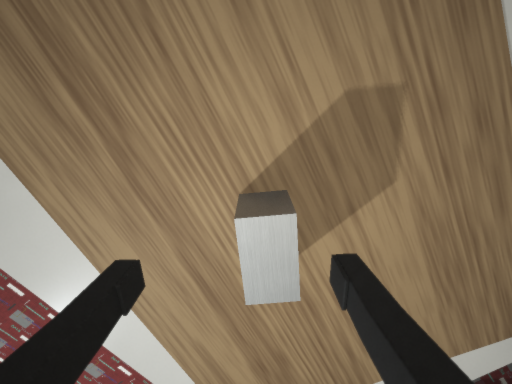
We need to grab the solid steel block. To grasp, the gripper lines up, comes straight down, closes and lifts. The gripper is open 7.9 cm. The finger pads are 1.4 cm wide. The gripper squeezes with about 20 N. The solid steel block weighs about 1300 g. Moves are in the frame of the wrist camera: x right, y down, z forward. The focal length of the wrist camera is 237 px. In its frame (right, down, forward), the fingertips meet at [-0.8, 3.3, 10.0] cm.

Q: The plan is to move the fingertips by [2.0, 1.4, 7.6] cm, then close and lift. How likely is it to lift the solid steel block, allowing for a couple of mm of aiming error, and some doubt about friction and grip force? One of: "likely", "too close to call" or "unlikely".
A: too close to call

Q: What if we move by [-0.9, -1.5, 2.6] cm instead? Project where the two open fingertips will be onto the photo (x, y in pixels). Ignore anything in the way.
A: [150, 228] and [298, 224]

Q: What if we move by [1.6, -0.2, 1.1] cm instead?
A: [188, 259] and [356, 255]
